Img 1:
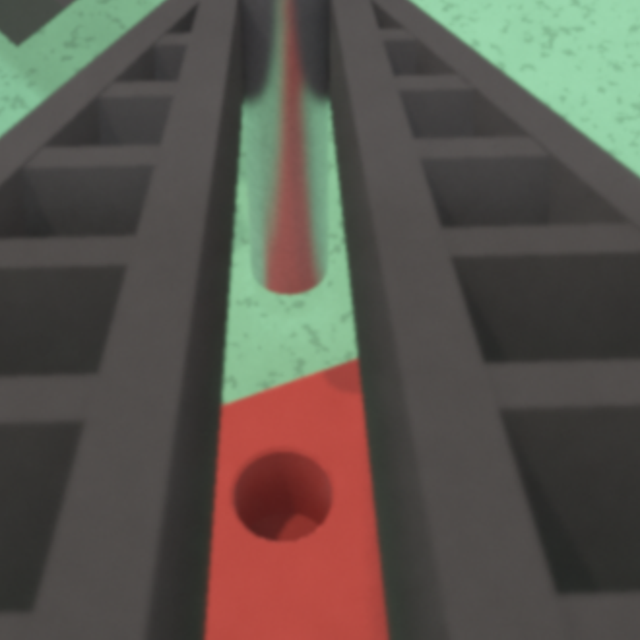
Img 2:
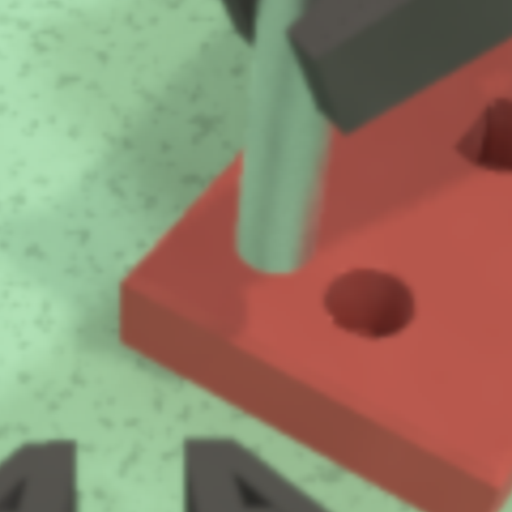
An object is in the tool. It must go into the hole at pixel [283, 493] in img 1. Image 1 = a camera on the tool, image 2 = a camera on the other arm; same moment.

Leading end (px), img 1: (289, 264)
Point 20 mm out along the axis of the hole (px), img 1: (280, 374)
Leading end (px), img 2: (275, 242)
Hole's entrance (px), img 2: (370, 300)
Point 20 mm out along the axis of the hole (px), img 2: (393, 186)
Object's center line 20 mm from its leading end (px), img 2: (293, 107)
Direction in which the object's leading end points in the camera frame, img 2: [-0.03, 0.59, 0.81]
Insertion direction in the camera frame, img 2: [-0.03, 0.59, 0.81]
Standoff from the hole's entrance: 19.0 mm
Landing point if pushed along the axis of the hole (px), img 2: (262, 350)
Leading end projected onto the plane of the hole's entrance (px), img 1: (291, 375)
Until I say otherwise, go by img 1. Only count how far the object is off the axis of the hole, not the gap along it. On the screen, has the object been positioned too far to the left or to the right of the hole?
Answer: It has been positioned too far to the right.
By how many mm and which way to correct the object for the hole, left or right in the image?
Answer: 1.3 mm left
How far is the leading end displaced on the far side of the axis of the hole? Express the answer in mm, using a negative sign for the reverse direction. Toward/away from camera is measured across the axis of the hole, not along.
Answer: 15.4
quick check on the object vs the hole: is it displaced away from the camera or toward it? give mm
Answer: away from the camera, 15.4 mm
